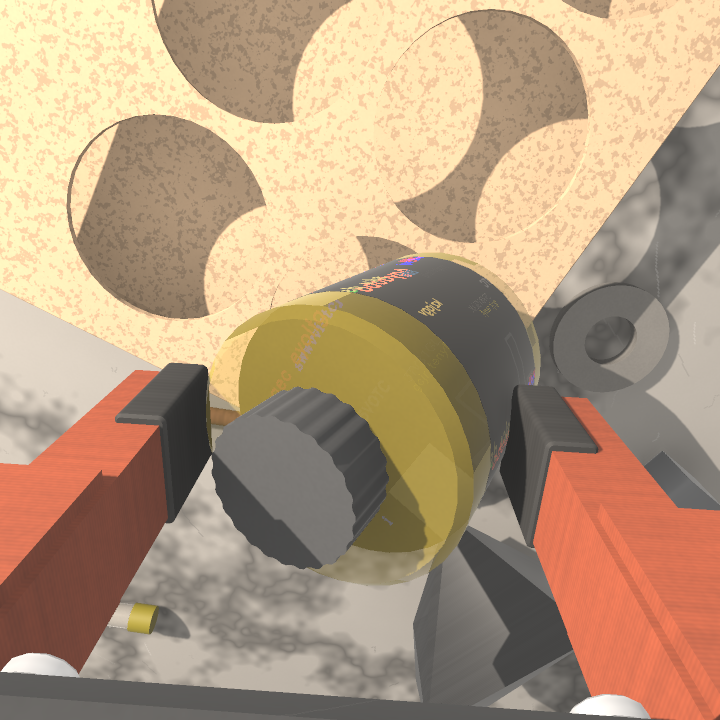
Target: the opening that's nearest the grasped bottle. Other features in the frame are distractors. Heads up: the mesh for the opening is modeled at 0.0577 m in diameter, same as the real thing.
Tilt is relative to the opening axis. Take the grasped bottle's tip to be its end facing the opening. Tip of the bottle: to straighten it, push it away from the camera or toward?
Toward
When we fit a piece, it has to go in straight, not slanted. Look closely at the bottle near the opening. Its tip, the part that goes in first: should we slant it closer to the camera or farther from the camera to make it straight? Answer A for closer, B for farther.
A
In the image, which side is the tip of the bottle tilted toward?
Right
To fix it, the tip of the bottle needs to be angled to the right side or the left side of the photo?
It needs to be angled to the left side.
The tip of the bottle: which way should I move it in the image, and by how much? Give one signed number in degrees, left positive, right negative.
26°
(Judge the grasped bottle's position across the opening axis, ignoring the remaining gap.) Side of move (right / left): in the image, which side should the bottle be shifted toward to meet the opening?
Left
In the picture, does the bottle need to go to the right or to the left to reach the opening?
It needs to go to the left.
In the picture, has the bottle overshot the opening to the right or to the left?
It has overshot to the right.
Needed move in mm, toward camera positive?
3.5 mm
